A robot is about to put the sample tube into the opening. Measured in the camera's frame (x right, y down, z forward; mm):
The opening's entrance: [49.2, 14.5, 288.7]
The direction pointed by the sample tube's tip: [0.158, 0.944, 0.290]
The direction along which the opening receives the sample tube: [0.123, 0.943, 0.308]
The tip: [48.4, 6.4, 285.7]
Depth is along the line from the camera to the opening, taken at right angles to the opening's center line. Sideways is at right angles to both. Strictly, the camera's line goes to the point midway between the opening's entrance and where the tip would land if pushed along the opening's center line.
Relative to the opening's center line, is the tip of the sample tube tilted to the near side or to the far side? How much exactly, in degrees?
near side, 1°

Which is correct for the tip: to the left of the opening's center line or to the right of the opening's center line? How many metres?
right, 0.0004 m

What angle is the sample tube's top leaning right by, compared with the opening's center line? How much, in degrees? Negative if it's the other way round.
-2
